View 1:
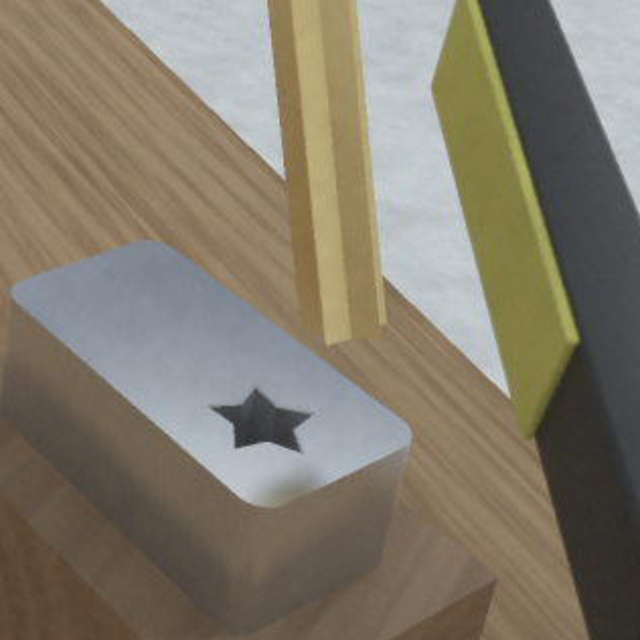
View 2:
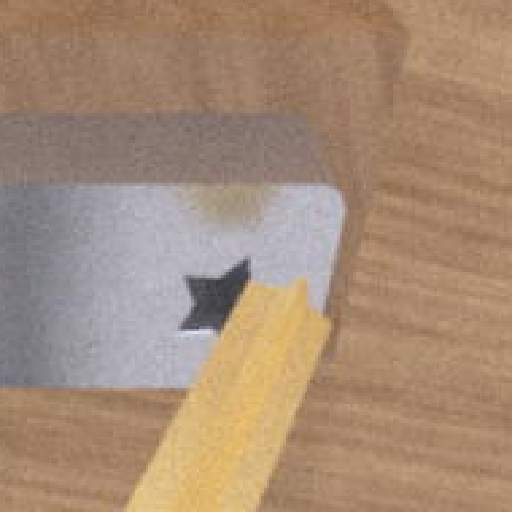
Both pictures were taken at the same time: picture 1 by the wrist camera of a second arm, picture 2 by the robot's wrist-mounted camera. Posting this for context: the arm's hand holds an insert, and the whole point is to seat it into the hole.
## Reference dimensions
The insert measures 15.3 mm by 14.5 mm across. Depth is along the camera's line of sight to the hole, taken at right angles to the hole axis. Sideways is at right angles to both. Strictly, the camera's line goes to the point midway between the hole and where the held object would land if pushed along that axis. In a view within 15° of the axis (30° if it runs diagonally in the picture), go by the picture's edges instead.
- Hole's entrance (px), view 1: (262, 420)
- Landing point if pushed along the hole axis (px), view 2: (265, 253)

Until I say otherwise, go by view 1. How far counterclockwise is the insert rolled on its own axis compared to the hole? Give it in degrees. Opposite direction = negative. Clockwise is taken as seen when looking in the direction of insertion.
0
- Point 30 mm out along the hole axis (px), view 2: (247, 401)
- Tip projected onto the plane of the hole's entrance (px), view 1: (326, 420)

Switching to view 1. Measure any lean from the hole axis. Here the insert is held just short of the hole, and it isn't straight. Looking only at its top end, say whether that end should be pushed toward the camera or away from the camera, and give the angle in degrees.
Toward the camera, 15°

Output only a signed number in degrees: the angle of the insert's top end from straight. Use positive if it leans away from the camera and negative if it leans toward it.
15
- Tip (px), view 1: (346, 331)

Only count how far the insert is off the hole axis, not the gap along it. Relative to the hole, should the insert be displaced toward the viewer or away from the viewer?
Toward the viewer

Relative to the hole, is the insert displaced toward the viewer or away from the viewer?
Away from the viewer
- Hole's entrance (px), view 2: (224, 305)

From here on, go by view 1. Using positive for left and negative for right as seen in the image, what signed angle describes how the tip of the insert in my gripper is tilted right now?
-16°

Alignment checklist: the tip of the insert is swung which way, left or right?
right
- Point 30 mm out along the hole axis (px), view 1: (289, 283)

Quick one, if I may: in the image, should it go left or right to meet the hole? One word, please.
left

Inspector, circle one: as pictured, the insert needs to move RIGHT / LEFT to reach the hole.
Left
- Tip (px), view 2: (283, 313)
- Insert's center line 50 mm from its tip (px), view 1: (319, 53)
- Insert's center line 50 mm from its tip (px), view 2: (200, 488)

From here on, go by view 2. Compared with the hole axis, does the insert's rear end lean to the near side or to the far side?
Near side

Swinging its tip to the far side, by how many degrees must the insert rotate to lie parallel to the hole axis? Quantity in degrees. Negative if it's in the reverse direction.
-10
